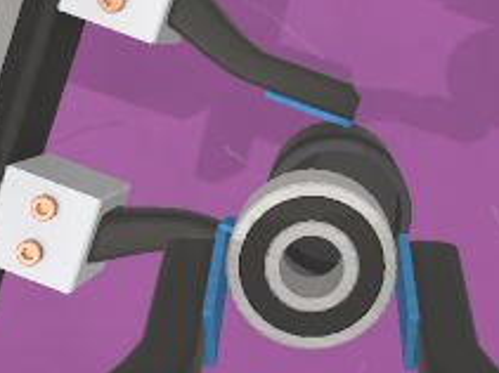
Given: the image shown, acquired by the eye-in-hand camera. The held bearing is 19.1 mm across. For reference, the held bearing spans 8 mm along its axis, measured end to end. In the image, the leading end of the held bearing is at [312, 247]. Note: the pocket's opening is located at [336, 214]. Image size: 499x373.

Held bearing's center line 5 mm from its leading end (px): [311, 259]
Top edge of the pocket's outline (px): [336, 150]
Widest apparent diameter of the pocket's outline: 130 px
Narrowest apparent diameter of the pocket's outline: 126 px
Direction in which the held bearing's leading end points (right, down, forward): [-0.01, -0.14, 0.99]
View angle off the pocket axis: 13°
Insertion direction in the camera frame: [0.00, -0.14, 0.99]
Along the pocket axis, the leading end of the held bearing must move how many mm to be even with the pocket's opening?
Unclear from nearly end-on: roughly 21 to 36 mm. A look from the side would settle it.
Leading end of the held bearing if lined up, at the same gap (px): [340, 266]
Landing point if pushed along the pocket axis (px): [313, 199]
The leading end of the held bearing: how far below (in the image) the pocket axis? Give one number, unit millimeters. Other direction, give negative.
-2.3
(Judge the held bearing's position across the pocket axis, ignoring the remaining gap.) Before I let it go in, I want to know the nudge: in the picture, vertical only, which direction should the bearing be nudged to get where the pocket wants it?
Down
